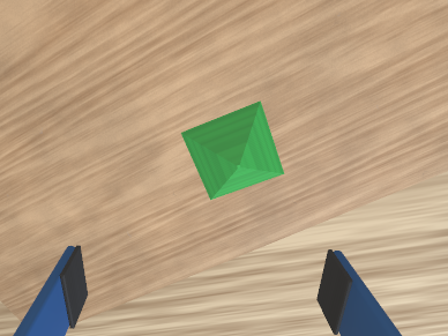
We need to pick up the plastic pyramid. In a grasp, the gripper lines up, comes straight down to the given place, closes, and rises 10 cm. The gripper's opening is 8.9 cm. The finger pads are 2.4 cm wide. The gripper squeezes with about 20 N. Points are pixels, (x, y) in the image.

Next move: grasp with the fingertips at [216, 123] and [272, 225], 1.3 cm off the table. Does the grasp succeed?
No
